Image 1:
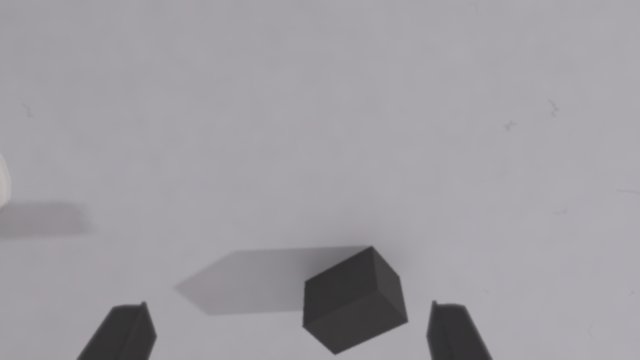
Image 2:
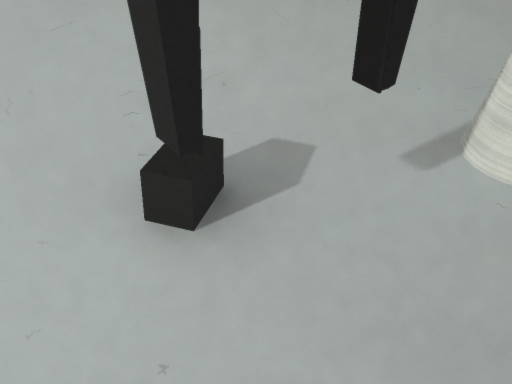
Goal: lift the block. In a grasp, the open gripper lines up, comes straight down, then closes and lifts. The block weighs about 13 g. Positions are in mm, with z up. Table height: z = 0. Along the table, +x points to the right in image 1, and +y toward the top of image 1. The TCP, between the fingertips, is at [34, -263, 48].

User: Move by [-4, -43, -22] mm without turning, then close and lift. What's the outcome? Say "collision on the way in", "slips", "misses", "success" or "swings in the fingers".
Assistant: misses

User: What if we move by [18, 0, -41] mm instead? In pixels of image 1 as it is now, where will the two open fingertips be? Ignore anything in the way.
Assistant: [242, 223] and [456, 221]

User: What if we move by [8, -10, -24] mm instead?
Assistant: [207, 281] and [434, 280]

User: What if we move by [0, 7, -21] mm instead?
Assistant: [170, 246] and [417, 244]
